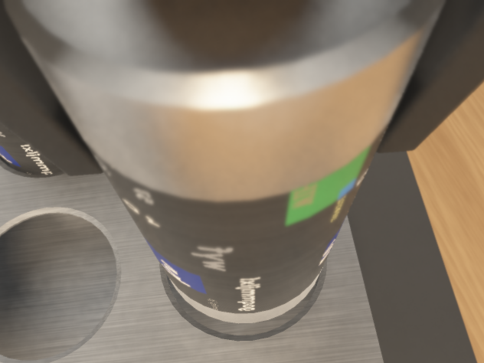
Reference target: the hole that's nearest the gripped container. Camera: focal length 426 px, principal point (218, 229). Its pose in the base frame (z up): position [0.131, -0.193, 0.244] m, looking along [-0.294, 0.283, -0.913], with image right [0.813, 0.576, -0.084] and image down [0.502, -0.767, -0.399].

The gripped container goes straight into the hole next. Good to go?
Yes. It's lined up and straight, so guide it straight in.

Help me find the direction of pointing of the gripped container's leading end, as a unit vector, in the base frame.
[0.00, -0.01, -1.00]

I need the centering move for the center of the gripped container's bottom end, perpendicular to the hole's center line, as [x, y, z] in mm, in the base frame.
[-0.7, -0.3, 0.0]

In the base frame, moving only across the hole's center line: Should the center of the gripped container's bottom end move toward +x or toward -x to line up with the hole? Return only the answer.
-x

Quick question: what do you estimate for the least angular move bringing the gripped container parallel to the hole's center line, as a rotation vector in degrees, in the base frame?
[0, 0, 0]

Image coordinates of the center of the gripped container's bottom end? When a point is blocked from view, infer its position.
(242, 245)

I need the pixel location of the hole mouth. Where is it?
(241, 255)

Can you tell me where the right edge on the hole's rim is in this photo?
(320, 249)

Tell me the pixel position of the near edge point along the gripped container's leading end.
(249, 317)

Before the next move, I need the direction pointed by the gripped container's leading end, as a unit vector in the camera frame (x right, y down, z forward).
[0.08, 0.40, 0.91]

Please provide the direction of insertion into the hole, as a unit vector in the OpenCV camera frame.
[0.08, 0.40, 0.91]

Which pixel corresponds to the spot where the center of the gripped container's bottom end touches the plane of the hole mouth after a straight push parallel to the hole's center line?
(243, 256)

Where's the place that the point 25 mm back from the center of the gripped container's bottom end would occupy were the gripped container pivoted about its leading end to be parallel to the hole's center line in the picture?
(240, 213)

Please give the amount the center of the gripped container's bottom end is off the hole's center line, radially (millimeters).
0.8
